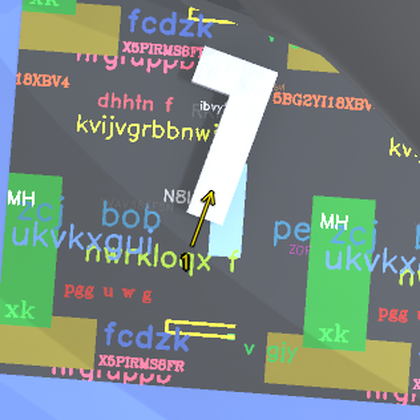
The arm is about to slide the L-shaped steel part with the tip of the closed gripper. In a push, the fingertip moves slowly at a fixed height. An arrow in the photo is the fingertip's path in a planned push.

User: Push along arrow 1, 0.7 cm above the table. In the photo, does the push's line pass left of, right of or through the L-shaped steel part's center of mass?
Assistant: Through it

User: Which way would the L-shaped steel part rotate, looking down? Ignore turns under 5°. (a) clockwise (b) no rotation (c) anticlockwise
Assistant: b
